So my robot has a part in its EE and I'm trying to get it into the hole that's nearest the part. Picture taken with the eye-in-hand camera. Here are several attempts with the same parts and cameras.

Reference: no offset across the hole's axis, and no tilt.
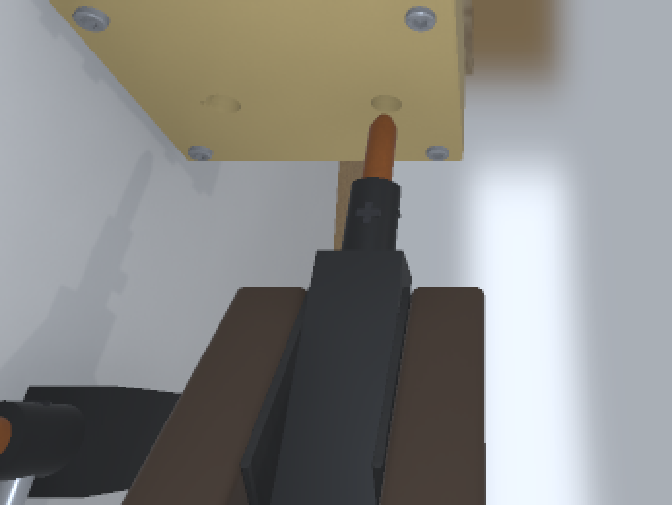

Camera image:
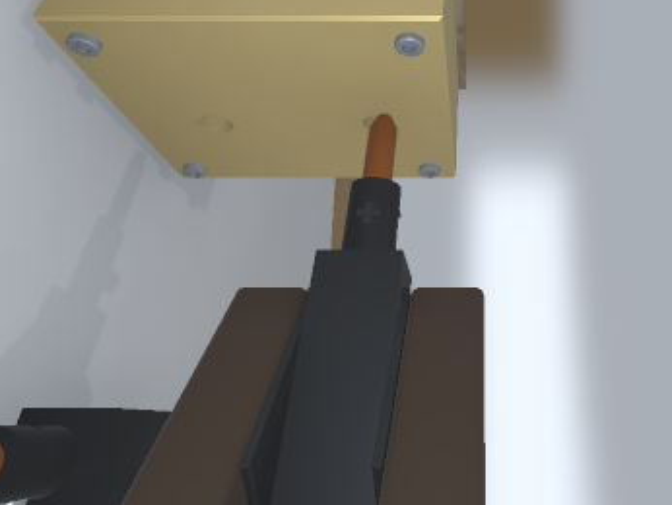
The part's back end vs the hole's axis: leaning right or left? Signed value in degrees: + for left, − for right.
0
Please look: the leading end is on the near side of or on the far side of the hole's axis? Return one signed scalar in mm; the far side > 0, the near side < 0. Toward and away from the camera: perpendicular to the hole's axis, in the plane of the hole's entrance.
-3.6
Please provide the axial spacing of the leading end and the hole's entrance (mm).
0.6 mm

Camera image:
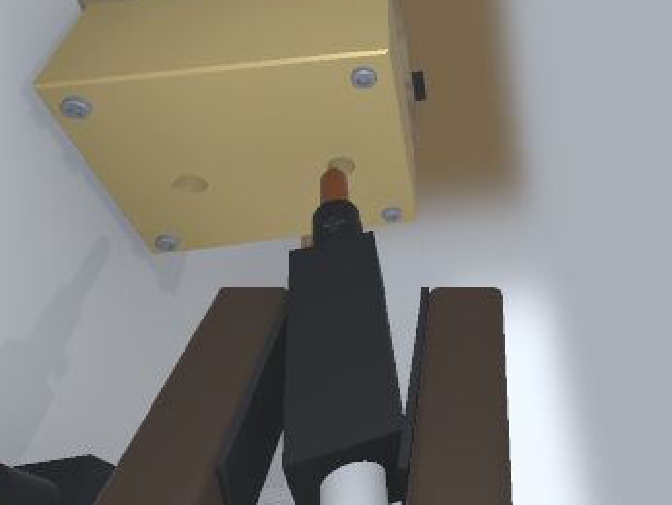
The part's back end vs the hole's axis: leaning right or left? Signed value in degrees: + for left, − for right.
-5
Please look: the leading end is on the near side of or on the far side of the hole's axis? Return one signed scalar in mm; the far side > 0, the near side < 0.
-3.5
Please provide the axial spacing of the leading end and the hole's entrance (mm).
4.6 mm

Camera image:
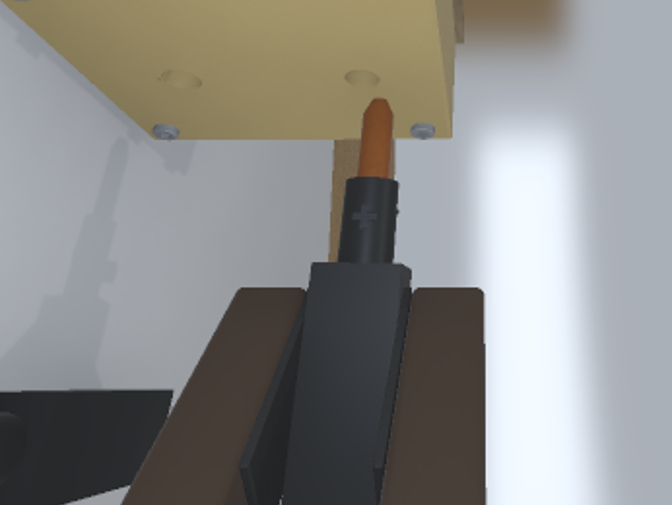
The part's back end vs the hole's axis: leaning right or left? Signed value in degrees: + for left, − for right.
-2
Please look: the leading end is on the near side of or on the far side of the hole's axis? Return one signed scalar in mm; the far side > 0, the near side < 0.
2.8
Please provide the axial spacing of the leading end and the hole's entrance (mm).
2.3 mm

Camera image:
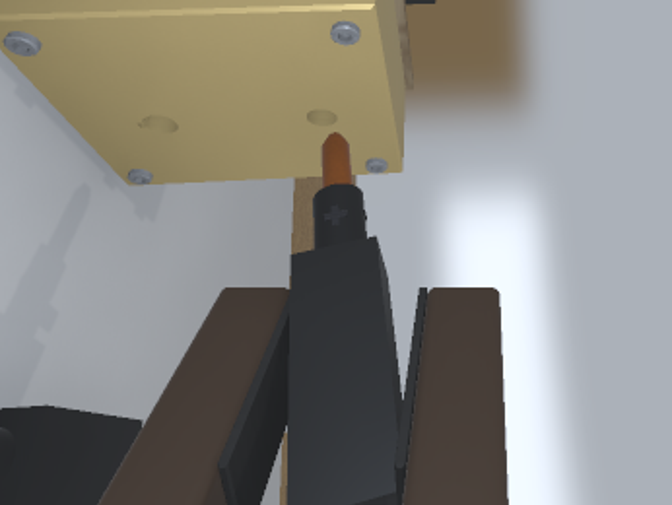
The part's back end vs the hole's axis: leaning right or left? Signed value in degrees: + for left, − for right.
-7
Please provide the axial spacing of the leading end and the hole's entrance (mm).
4.6 mm

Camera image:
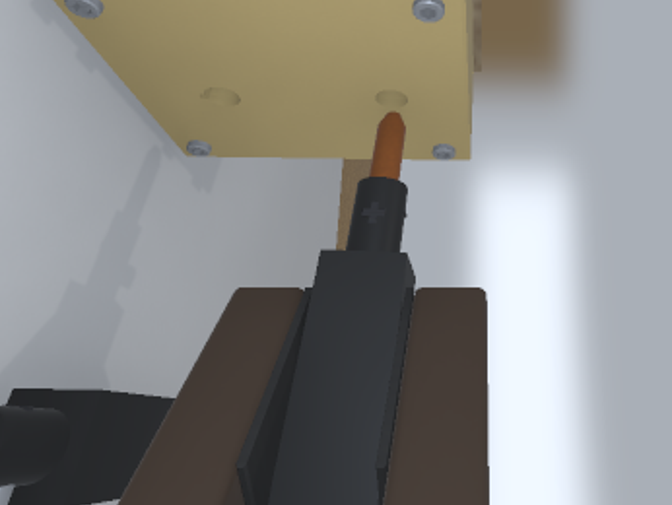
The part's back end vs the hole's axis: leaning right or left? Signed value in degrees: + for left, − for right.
1
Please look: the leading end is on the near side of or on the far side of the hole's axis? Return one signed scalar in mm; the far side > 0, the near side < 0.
3.2
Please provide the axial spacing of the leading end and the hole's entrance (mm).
1.4 mm

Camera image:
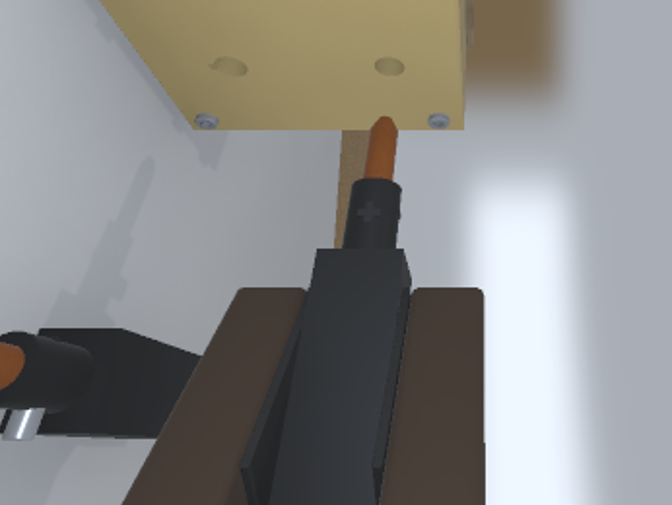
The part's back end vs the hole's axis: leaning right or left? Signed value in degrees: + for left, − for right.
0
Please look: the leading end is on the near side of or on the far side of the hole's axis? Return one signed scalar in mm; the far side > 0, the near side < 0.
3.2
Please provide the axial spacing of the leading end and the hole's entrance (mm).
10.4 mm

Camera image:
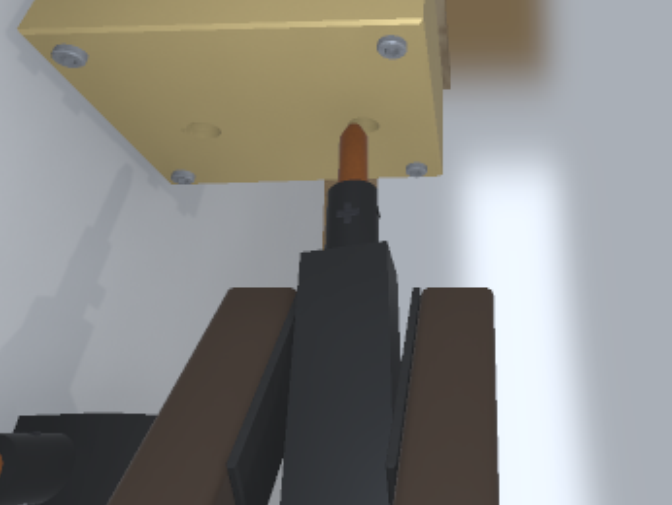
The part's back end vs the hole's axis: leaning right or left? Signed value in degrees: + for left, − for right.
-5
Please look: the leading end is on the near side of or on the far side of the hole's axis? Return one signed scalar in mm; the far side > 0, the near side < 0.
-1.7
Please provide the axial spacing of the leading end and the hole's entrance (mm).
1.6 mm
